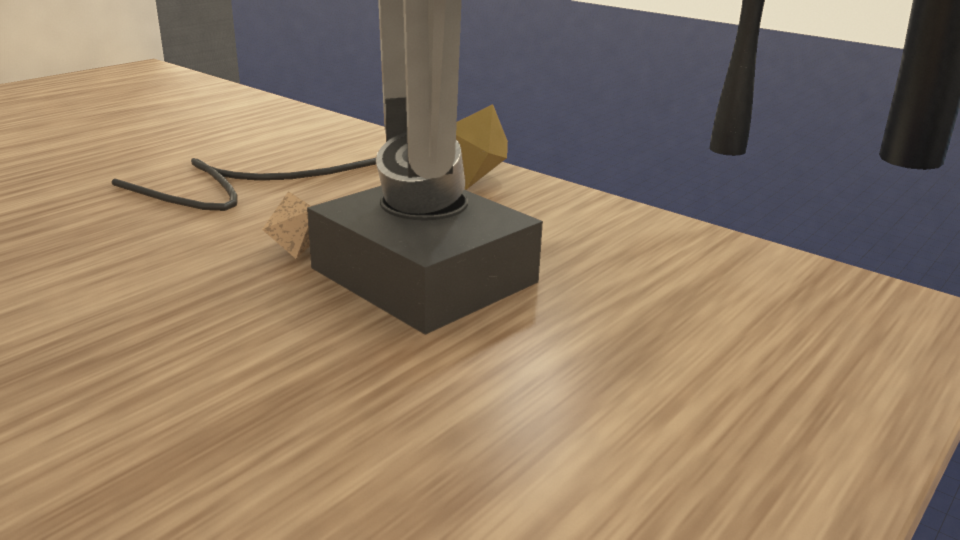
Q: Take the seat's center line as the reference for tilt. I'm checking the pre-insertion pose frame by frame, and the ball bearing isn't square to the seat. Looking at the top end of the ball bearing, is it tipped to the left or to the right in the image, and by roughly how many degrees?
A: To the left, about 8°

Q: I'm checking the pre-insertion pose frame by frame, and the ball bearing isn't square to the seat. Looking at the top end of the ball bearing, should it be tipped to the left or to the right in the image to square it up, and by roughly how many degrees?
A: To the right, about 8°

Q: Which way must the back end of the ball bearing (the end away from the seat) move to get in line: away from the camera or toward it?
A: Away from the camera
